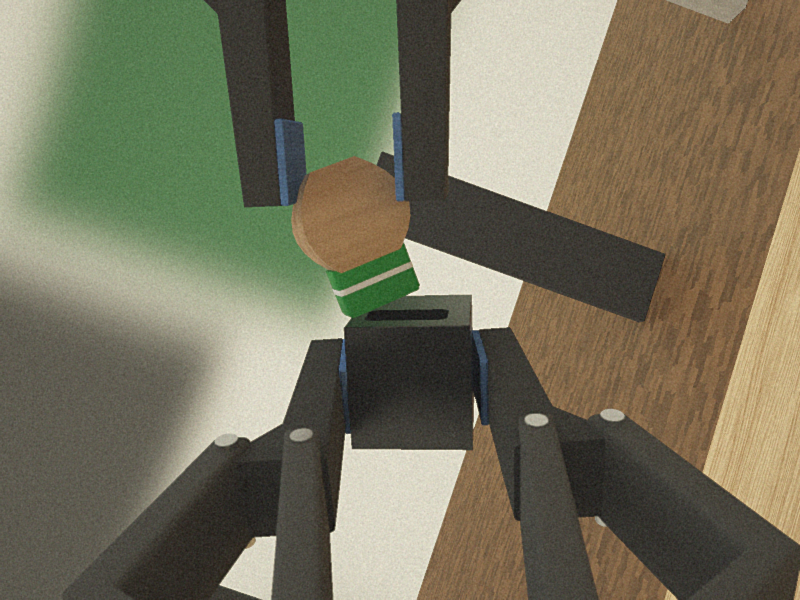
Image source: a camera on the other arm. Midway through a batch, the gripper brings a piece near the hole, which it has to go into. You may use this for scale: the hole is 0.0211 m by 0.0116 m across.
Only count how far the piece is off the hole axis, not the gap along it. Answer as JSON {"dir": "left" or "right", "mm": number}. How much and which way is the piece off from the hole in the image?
{"dir": "left", "mm": 6.2}
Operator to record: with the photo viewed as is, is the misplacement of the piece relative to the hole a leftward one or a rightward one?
Leftward
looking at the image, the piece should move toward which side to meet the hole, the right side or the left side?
the right side
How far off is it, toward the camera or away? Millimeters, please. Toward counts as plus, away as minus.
+5.8 mm
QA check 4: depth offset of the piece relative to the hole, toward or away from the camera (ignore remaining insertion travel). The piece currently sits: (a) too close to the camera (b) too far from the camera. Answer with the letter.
a
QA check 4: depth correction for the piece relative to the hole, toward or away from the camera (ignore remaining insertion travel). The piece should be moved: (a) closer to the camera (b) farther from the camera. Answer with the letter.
b
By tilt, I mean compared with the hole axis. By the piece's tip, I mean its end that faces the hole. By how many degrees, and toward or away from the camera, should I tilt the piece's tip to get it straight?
2 degrees, away from the camera.
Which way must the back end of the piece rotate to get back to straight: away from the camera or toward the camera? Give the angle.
Toward the camera, 2°
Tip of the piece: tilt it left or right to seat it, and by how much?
Left by 18°
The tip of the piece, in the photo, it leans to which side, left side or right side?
right
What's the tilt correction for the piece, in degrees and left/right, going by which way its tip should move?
18° left
